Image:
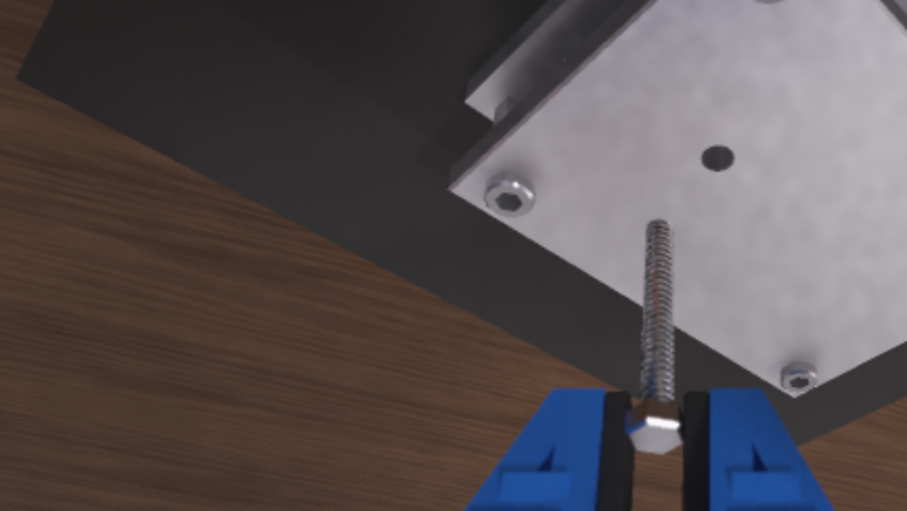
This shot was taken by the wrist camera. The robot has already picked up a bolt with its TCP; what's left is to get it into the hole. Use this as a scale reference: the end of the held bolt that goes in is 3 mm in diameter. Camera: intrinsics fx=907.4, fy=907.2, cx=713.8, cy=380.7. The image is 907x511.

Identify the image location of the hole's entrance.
(717, 158)
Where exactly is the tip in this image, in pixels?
(659, 228)
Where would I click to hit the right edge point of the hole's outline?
(734, 158)
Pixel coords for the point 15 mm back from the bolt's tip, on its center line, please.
(657, 338)
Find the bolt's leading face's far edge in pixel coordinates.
(660, 239)
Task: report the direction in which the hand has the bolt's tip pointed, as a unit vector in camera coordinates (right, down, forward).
[-0.03, -0.78, 0.62]
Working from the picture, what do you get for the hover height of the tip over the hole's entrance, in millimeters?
17.1 mm
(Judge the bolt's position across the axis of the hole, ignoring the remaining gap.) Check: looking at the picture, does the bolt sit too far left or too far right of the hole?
Too far left
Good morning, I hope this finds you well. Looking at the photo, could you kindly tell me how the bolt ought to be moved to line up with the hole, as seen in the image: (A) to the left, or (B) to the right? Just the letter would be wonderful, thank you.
B
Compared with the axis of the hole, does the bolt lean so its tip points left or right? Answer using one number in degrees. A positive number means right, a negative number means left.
0
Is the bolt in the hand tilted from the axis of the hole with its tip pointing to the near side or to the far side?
Far side
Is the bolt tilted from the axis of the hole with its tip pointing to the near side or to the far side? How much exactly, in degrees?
Far side, 4 deg
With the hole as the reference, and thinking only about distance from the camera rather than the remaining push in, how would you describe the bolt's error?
Closer to the camera than the target
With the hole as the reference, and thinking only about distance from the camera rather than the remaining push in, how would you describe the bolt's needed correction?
Further from the camera
